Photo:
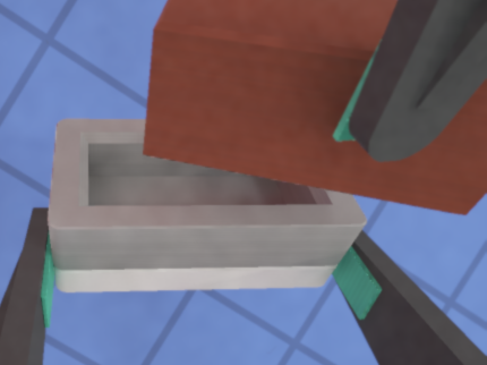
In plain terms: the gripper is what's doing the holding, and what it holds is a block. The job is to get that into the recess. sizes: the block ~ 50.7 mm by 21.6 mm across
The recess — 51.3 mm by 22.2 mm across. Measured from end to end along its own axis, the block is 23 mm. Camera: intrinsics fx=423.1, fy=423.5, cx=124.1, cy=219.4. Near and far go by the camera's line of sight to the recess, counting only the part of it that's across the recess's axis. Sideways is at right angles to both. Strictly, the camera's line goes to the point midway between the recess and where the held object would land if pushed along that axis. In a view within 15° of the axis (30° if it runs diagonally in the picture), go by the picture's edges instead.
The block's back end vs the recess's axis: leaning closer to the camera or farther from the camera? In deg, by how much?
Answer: 1.0° closer
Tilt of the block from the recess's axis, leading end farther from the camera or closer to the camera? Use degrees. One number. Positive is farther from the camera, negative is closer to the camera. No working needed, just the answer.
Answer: 1.0
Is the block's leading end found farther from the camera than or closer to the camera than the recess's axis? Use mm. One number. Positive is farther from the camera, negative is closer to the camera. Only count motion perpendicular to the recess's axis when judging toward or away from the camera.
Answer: -10
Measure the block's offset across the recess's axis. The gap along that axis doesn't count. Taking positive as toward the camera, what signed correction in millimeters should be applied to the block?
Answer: -10 mm
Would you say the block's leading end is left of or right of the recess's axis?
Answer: right
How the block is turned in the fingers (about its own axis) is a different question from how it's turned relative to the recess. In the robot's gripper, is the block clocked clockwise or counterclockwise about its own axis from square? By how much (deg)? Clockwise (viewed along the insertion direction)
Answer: 25.2° clockwise
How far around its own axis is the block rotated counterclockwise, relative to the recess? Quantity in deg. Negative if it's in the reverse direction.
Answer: -17.5
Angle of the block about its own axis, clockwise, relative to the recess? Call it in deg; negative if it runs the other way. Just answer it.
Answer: 17.5
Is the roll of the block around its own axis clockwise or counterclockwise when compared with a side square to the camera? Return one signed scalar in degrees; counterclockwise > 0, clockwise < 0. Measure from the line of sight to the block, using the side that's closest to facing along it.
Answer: 13.4
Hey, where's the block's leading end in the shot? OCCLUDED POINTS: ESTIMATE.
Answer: (293, 147)
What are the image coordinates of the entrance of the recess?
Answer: (197, 165)
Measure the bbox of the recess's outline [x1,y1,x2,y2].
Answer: [88, 136, 320, 199]
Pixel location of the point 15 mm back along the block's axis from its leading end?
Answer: (325, 69)
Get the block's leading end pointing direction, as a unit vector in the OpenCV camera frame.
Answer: [-0.03, 0.67, 0.74]
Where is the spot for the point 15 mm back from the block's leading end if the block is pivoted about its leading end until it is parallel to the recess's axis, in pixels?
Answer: (326, 68)
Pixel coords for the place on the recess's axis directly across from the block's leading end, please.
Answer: (213, 97)
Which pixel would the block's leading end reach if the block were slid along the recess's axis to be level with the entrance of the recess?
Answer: (264, 216)
